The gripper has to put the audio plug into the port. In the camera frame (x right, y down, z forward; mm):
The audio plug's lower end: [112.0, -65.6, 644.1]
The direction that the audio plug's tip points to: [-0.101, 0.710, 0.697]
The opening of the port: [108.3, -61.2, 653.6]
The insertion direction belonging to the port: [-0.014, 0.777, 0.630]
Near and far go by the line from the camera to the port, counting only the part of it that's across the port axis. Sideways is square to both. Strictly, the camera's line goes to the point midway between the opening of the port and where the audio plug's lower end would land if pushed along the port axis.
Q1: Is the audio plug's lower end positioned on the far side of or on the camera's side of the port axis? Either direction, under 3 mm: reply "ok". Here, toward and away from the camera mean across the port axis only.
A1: Camera's side
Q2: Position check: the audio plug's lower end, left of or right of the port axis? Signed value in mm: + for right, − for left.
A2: 5
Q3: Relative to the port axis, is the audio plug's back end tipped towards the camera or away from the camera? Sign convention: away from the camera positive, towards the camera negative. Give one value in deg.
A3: -4
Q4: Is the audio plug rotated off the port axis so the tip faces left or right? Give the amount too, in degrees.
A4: 6 deg left
